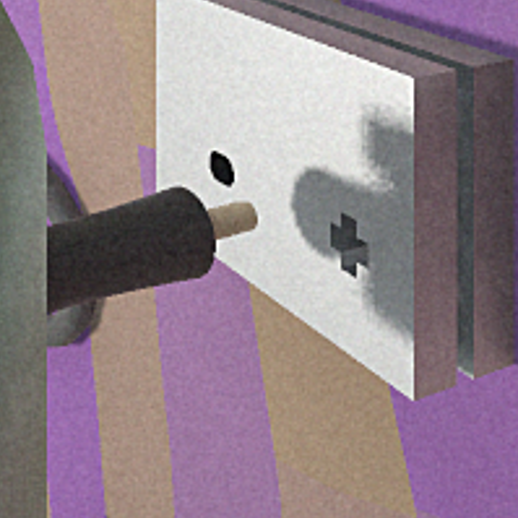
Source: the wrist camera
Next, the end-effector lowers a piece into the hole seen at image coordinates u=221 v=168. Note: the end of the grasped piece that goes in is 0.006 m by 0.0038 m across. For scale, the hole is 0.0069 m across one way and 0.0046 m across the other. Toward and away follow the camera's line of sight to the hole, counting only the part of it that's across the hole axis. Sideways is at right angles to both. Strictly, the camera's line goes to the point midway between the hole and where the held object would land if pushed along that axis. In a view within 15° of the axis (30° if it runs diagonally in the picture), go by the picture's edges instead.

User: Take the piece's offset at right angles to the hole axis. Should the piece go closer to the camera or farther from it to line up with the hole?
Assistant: Farther

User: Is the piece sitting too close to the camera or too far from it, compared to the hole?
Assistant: Too close

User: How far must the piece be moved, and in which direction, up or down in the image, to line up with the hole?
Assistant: 6.8 mm up

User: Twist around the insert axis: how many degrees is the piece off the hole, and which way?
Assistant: 20.8°, counterclockwise

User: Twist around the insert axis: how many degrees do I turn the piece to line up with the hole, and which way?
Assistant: 20.8°, clockwise
